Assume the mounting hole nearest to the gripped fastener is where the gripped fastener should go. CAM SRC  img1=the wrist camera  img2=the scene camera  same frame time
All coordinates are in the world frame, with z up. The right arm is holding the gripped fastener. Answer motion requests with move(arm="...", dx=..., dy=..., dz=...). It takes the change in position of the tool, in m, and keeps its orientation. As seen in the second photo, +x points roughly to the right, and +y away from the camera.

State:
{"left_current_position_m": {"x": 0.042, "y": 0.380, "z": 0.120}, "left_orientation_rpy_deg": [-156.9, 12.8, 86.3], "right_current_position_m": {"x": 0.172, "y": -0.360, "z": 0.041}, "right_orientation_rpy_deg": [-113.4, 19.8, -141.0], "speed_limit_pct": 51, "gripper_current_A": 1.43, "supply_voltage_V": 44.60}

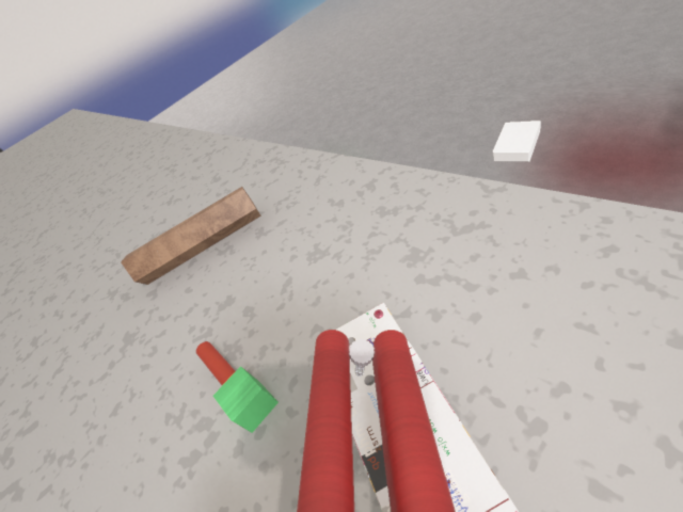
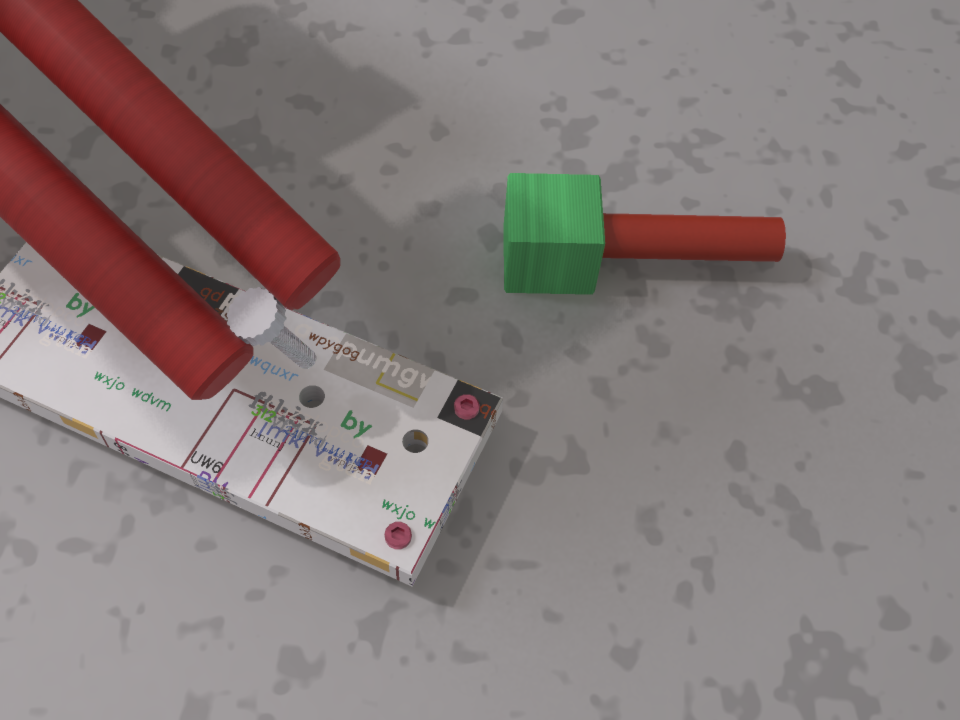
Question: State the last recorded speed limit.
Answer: 51%
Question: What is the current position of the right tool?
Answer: {"x": 0.172, "y": -0.360, "z": 0.041}
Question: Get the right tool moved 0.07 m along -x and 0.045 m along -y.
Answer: move(arm="right", dx=-0.070, dy=-0.045, dz=0.000)
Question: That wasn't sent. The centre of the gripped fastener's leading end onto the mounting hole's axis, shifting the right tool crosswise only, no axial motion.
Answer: move(arm="right", dx=0.000, dy=-0.002, dz=0.000)
